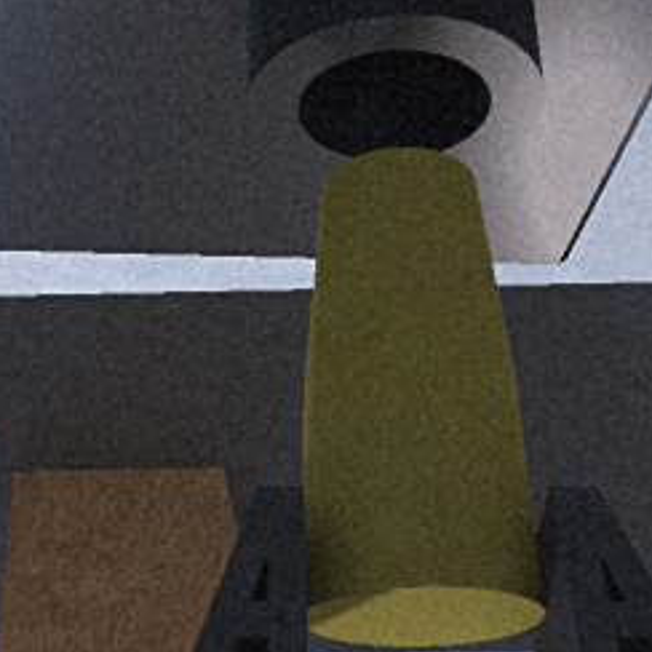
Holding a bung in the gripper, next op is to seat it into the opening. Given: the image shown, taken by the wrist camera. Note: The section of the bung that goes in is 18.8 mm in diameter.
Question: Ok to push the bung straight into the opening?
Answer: Yes. It's lined up and straight, so slide it straight in.
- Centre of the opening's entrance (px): x=394, y=108
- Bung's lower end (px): x=398, y=189
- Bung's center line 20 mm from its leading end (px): x=409, y=380
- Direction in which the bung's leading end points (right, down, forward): [0.00, -0.88, 0.47]

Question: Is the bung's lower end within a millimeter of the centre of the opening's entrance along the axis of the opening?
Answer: No
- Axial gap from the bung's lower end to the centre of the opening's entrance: 0.96 cm
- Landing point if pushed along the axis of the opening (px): x=394, y=107
